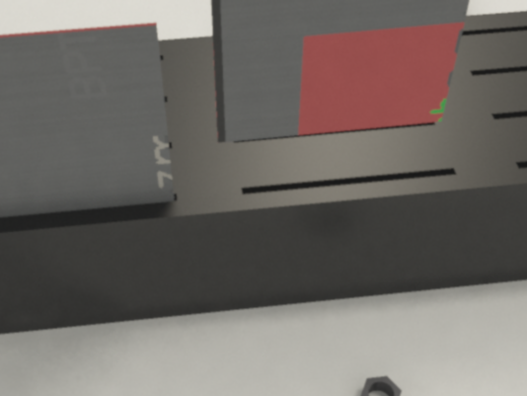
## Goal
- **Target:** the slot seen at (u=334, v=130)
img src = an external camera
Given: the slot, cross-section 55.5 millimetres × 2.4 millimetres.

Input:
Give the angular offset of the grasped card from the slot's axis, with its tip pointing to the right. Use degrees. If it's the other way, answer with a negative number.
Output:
1
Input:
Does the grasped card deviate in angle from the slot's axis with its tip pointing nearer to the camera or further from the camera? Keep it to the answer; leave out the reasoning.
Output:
nearer
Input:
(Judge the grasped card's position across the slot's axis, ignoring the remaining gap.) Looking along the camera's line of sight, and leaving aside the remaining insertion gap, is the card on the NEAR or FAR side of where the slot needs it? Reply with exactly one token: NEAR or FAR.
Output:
NEAR
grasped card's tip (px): (330, 131)
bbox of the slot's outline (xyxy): [232, 118, 435, 142]
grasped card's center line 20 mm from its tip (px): (336, 61)
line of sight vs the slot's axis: 48°
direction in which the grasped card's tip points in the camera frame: [0.03, 0.66, 0.75]
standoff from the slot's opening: 17 mm
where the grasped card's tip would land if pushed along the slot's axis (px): (323, 180)
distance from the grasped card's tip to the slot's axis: 19 mm
